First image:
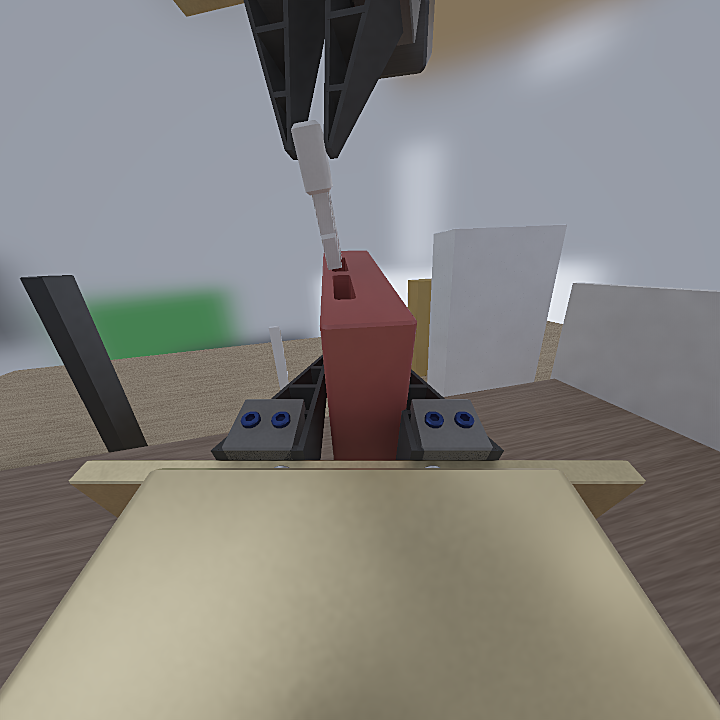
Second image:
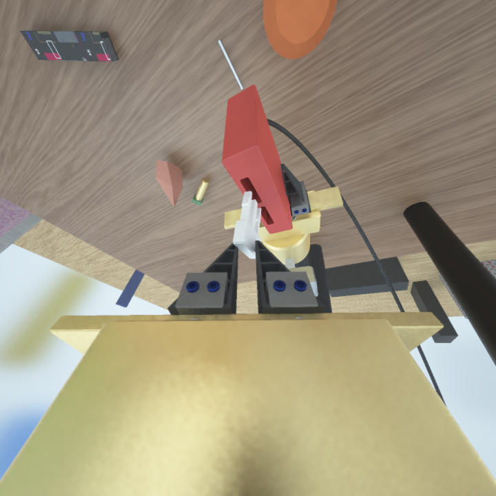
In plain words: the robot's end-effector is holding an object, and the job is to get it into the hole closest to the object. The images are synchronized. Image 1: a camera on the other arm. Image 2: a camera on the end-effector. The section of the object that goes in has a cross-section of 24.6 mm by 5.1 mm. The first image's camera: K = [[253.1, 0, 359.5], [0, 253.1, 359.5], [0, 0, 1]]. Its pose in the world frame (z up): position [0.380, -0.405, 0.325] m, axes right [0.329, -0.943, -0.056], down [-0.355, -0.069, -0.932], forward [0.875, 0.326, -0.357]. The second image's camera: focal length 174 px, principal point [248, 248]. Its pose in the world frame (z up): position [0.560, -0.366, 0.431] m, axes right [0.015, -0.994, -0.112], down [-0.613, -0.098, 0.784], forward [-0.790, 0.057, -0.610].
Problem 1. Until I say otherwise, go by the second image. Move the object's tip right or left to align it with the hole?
Left
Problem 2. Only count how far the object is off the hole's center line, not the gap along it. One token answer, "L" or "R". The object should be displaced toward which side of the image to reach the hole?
L
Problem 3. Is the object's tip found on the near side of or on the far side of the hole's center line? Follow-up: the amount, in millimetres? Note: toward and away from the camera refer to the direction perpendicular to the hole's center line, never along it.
7 mm to the far side
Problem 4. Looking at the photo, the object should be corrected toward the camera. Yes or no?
Yes
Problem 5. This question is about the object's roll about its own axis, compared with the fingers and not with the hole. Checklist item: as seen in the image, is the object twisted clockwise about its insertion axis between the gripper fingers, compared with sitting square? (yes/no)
No
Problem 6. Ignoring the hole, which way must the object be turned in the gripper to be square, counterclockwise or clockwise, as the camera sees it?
It must be turned clockwise in the gripper.
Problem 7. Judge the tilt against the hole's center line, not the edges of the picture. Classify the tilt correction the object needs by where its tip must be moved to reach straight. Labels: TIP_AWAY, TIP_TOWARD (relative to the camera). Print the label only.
TIP_AWAY
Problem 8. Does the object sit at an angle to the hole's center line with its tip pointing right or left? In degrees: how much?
7.0° right
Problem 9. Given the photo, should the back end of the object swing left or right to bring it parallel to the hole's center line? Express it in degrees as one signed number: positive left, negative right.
-7.0
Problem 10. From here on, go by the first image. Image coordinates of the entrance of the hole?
[339, 263]
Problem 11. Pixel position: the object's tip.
[335, 260]
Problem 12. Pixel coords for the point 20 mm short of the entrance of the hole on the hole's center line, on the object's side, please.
[336, 209]
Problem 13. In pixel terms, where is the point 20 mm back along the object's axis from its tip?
[323, 203]
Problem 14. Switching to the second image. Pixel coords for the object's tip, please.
[253, 201]
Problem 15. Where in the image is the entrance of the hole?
[251, 191]
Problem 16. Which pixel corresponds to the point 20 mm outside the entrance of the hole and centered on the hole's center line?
[252, 214]
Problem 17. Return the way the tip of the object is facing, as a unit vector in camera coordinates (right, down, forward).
[0.12, -0.92, 0.36]
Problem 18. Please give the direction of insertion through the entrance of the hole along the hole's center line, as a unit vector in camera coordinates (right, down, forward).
[0.00, -0.89, 0.45]
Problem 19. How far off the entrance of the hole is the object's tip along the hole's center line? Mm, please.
3 mm
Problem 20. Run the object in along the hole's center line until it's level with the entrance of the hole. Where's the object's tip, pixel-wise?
[253, 198]
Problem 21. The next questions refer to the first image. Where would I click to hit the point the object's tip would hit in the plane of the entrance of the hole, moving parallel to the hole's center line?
[335, 267]
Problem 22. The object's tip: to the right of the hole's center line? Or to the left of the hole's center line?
Left
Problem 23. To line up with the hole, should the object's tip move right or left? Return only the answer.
Right
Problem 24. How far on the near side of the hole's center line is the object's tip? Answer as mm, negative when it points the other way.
7
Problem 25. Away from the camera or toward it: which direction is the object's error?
Toward the camera.
